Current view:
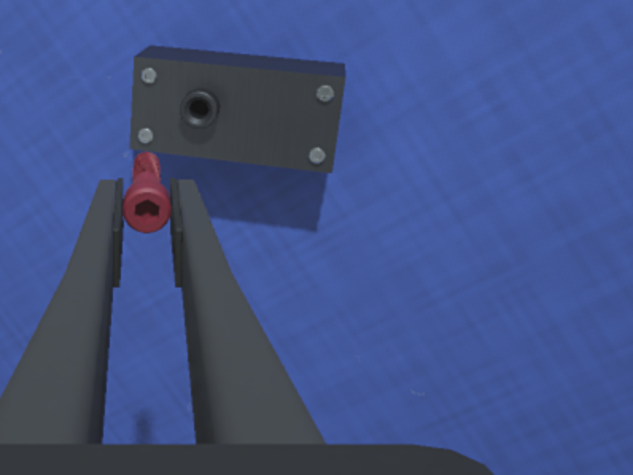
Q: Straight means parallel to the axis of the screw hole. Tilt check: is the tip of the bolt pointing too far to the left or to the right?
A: left
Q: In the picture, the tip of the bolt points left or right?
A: left
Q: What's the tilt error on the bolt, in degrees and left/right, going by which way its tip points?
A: 13° left
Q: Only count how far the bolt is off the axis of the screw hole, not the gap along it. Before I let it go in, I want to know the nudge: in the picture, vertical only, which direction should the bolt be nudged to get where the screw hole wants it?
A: Down
